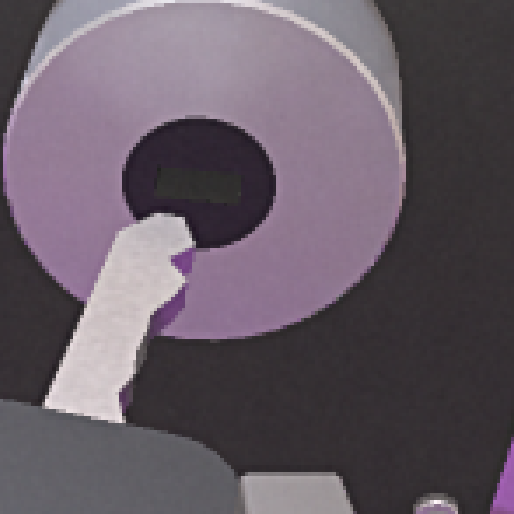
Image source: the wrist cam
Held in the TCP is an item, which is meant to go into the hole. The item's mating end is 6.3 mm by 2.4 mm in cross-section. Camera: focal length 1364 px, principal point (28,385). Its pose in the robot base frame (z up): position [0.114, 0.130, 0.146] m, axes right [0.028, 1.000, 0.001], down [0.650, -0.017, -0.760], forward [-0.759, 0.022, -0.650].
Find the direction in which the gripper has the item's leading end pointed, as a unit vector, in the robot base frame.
[-0.95, 0.32, 0.04]
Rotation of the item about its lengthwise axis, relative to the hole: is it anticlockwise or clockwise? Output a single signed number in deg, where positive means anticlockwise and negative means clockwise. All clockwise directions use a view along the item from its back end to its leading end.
0
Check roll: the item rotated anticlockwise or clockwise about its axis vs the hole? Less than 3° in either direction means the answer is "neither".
neither
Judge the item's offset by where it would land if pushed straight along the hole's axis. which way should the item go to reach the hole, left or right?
right
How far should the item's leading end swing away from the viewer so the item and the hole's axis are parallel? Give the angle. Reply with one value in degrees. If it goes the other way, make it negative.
+3
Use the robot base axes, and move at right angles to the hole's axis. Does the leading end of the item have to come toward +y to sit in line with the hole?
Yes
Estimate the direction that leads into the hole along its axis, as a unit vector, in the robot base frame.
[-0.98, 0.20, 0.00]
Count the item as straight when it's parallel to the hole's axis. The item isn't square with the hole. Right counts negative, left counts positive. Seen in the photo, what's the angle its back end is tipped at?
7°
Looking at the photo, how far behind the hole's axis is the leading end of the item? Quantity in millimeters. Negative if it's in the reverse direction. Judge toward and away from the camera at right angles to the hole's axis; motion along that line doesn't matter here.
-2
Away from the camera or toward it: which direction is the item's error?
Toward the camera.
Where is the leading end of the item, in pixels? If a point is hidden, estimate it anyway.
(169,228)
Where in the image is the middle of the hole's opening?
(198,185)
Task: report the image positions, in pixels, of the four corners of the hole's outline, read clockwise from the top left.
(157,166), (242,174), (239,204), (155,196)
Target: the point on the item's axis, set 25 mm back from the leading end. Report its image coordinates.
(78,463)
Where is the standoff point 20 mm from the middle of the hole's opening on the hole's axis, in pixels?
(175,339)
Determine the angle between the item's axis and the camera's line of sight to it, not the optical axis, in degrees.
37°
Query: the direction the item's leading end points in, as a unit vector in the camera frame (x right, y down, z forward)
[0.29, -0.65, 0.70]
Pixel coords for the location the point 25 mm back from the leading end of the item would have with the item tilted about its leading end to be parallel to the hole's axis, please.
(130,460)
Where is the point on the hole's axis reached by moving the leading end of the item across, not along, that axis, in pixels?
(188,255)
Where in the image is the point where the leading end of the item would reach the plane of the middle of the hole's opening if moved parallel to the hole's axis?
(181,159)
